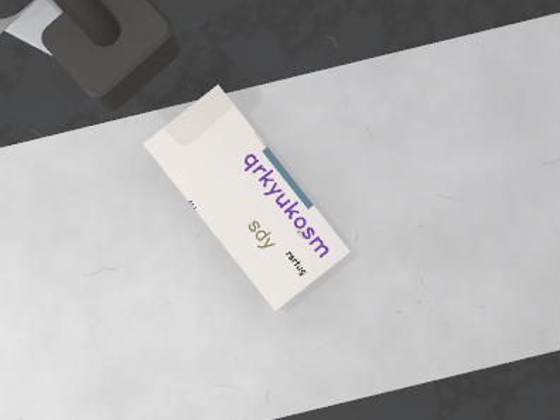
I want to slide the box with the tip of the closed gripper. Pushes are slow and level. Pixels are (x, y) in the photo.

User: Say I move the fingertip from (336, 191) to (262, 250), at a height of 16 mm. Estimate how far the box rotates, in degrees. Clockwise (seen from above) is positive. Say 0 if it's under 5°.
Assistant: 39
